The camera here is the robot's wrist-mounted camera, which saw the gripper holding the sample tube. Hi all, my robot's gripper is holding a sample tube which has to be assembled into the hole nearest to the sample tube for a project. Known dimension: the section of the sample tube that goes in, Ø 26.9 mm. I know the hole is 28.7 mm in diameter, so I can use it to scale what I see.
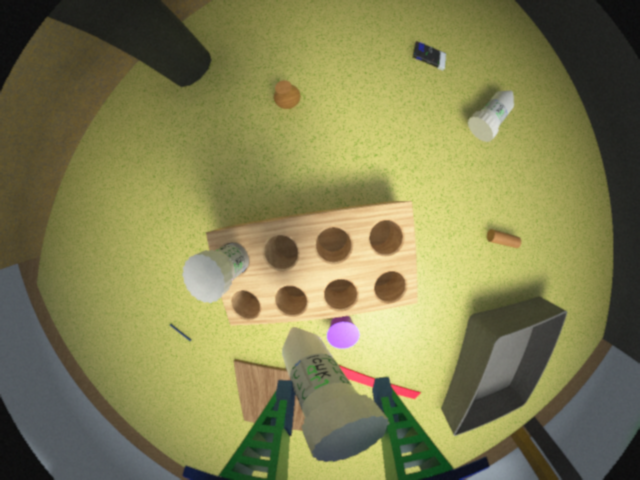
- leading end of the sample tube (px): (294, 330)
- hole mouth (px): (290, 301)
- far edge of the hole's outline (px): (286, 314)
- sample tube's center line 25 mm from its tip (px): (303, 350)
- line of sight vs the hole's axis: 27°
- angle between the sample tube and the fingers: 25°
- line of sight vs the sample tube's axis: 34°
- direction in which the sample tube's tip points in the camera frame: [-0.36, -0.17, 0.92]
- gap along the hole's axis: 39 mm
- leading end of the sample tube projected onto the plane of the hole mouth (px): (300, 306)
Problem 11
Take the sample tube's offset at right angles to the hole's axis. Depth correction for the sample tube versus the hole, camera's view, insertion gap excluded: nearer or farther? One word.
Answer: nearer
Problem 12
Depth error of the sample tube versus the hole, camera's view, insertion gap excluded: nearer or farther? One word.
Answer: farther
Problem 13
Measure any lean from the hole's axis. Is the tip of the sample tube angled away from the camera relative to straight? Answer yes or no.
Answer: yes
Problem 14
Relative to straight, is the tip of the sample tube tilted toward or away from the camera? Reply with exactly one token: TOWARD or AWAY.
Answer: AWAY
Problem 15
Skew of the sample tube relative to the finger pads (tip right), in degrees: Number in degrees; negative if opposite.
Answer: -21
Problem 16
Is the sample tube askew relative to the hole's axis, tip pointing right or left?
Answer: left
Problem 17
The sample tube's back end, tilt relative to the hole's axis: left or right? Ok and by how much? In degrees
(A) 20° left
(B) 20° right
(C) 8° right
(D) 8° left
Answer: B
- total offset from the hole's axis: 10 mm
